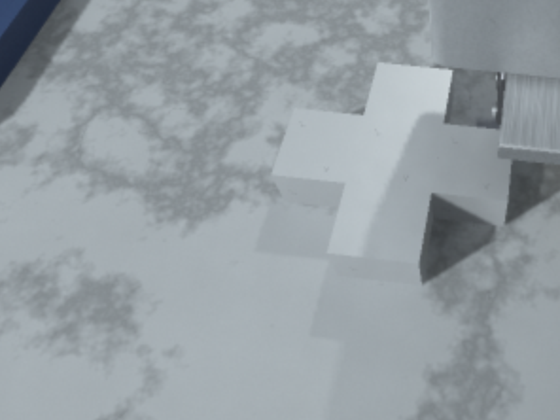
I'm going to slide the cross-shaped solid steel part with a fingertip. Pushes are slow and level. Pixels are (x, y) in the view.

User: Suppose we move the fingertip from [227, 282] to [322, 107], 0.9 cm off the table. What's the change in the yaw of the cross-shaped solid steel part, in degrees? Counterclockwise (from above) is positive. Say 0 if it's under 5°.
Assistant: -50
